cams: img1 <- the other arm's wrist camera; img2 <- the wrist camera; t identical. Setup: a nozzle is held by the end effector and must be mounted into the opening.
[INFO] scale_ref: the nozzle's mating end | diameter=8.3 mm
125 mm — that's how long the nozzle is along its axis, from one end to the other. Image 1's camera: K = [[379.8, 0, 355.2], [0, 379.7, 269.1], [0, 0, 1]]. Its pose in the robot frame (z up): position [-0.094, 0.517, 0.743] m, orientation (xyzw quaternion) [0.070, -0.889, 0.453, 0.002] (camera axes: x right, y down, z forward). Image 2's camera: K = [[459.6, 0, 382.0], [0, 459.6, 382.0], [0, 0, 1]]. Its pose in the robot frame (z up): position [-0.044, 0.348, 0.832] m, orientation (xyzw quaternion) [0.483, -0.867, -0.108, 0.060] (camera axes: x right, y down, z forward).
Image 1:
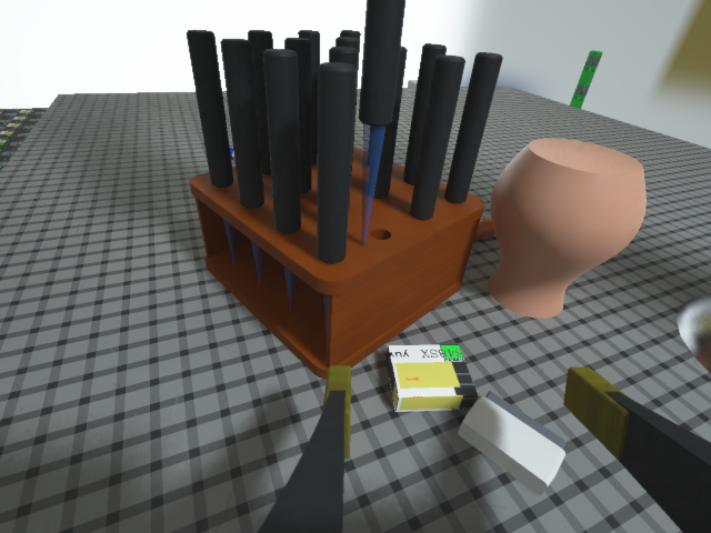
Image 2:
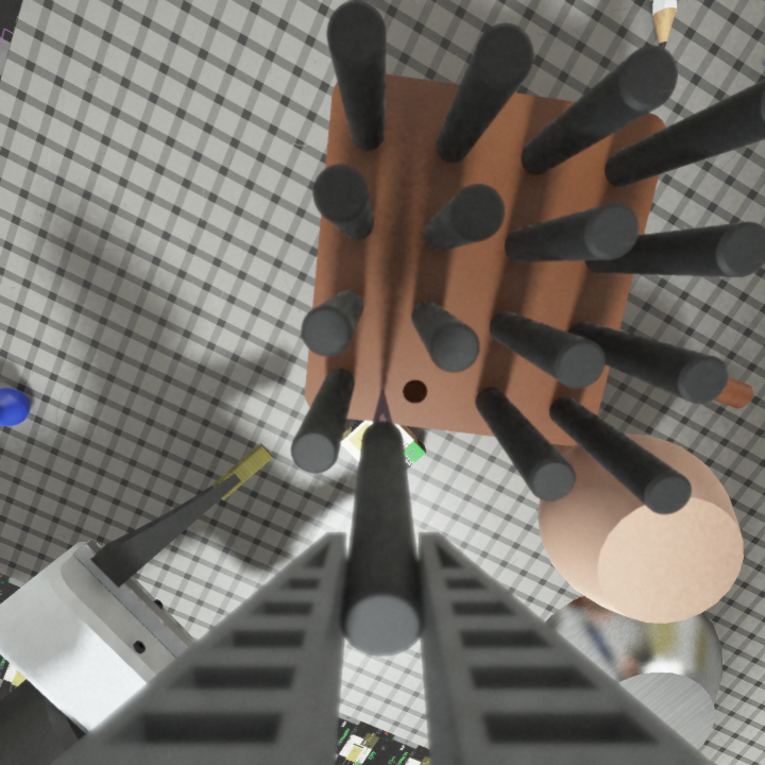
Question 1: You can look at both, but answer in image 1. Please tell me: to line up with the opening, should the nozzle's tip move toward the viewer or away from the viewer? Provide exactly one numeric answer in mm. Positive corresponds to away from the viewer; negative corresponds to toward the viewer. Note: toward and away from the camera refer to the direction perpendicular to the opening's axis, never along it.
+11.0
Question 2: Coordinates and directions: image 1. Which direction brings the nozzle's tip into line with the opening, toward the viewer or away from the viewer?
Away
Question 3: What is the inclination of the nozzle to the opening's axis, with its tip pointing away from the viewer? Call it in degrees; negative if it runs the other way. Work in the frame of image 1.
0
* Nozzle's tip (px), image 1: [363, 244]
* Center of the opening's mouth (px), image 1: [380, 234]
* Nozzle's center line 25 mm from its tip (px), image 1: [368, 193]
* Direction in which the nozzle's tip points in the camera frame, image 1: [-0.07, 0.81, 0.59]
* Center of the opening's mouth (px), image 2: [415, 391]
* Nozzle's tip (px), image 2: [382, 391]
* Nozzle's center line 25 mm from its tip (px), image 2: [382, 410]
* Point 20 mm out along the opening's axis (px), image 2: [418, 406]
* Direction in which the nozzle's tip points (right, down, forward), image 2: [0.00, -0.24, 0.97]
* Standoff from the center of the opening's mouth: 0.1 mm
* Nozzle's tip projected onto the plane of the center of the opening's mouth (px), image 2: [382, 391]
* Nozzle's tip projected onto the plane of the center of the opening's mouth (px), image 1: [363, 245]
